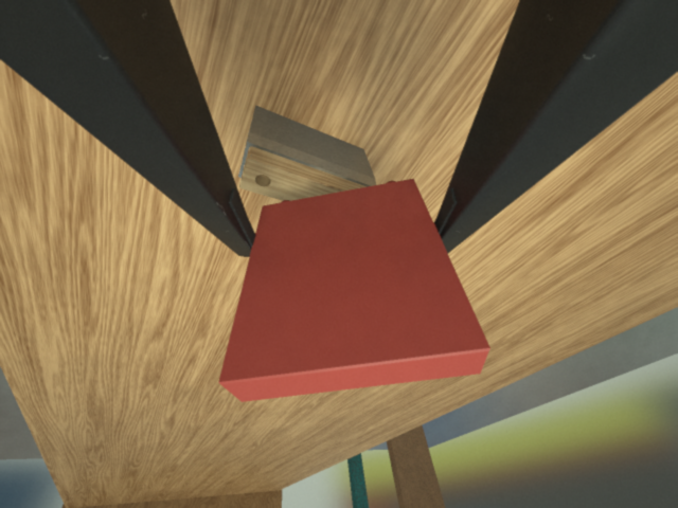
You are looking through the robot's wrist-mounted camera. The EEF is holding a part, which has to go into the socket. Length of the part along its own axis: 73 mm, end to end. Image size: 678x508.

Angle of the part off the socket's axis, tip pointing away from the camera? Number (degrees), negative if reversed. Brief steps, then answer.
Tip at (338, 195)
50 mm back along its center line: (346, 295)
If it were straight, that would be at (345, 311)
The difference has a component of 13.5 px toward the camera
At about 1.5 px/mm, that's 13.5 / 1.5 = 9.0 mm
Its tail end leans asin(9.0 / 50) = 10° that way, so its tip points away from the camera
Answer: 10
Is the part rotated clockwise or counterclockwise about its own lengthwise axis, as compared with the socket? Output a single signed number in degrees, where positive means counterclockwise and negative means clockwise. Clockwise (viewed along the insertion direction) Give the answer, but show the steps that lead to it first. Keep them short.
Across its tip, its midline runs from (280, 206) to (398, 185)
Matched to the socket, that would run from (280, 174) to (388, 214)
So it's rolled about 36° counterclockwise
Answer: 36
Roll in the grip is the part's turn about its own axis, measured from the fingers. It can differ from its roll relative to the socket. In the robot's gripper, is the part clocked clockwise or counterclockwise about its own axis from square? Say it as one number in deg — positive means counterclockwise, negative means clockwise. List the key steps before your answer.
Across its tip, its midline runs from (280, 206) to (398, 185)
Square in the fingers, that would run from (278, 197) to (397, 194)
So it's rolled about 10° counterclockwise
Answer: 10
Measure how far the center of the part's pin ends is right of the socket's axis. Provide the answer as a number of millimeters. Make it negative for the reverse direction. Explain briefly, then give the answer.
Tip at (338, 195), socket at (309, 195)
Gap along the axis ≈ 11.6 mm
Pushed straight in, it lands at (337, 176)
Its miss has a component of 27.7 px right
Scale that way ≈ 2.27 px/mm
Offset = 27.7 / 2.27 = 12.2 mm
Answer: 12.2
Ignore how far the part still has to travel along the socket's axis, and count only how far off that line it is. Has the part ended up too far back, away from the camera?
No
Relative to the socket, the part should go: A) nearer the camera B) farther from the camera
B
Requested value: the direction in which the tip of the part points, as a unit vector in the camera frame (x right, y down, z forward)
[-0.05, -0.69, 0.72]
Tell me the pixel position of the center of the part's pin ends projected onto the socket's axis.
(309, 214)
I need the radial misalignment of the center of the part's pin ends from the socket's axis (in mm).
16.1 mm
